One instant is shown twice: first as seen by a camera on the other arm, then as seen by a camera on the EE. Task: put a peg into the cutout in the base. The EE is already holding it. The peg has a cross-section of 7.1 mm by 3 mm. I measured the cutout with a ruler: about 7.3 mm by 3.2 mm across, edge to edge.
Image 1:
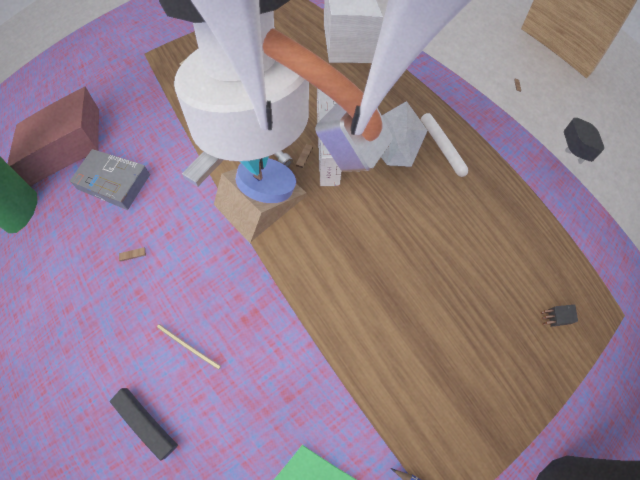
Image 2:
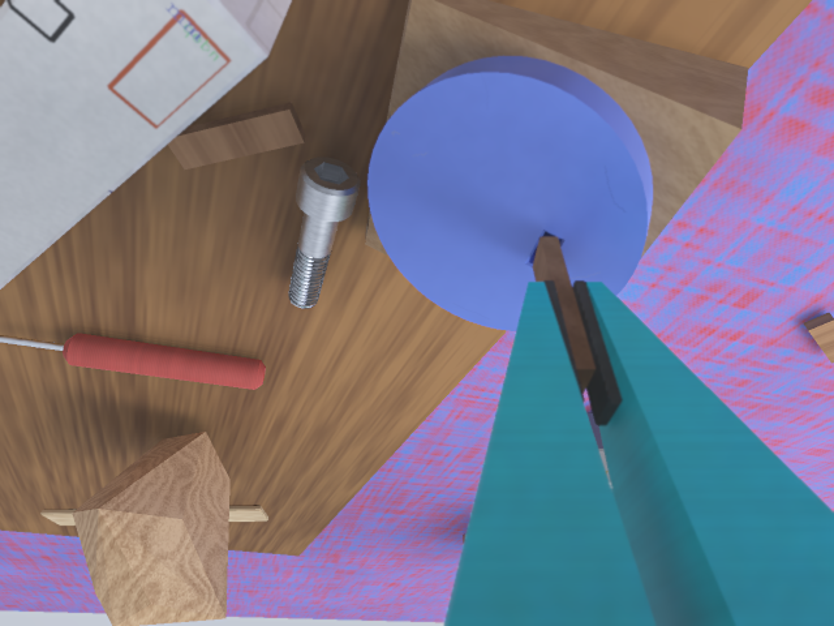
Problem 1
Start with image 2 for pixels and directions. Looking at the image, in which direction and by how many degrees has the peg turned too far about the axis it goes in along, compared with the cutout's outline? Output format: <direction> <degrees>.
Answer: counterclockwise 13
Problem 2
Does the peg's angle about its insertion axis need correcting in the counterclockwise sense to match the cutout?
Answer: No.
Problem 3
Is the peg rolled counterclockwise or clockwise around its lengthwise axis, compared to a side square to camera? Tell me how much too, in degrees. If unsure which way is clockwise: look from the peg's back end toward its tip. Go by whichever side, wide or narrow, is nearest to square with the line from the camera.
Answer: clockwise, 21°
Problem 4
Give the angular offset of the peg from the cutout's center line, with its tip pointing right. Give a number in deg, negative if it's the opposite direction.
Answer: -25
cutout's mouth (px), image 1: (257,177)
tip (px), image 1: (258,177)
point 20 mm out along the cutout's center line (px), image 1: (263,158)
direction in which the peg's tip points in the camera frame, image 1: [-0.03, 0.44, 0.90]
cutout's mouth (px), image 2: (544,252)
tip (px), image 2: (544,252)
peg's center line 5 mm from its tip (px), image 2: (549,272)
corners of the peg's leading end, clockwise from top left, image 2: (540,236), (557,236), (548,267), (532,267)
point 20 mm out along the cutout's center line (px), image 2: (511,325)
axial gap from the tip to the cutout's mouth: 1.1 mm
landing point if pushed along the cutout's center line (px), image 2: (546,248)
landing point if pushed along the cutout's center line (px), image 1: (258,178)
